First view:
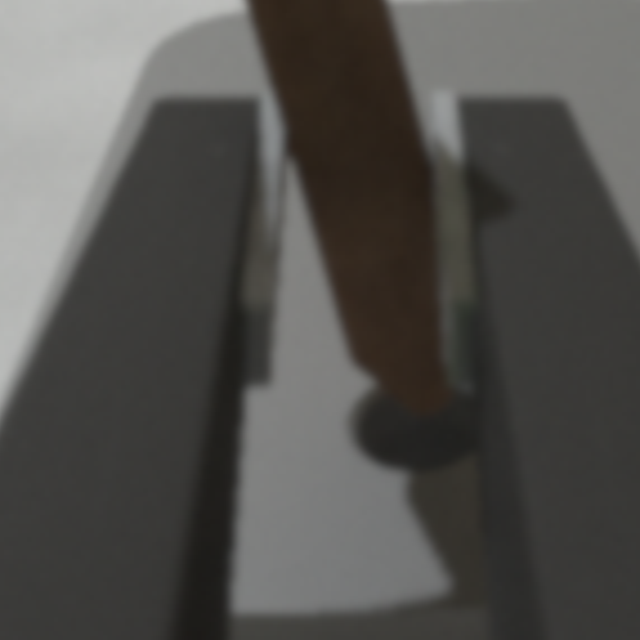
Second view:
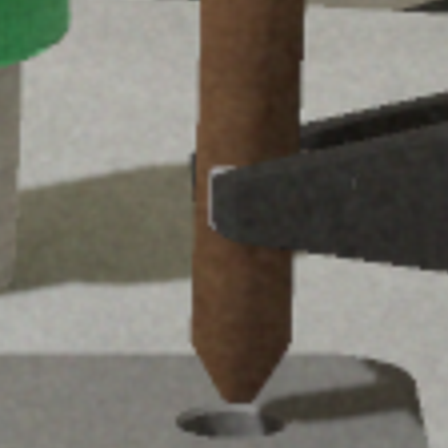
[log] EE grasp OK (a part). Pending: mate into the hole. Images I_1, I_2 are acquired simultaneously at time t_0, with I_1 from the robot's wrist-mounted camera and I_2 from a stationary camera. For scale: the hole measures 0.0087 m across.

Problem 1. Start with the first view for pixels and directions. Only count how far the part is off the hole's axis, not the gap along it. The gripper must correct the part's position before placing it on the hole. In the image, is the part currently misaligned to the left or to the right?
To the right

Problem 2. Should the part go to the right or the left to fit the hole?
It should go to the left.

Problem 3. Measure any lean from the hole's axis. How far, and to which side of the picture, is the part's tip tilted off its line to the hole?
7° to the right

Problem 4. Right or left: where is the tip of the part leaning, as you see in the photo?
right
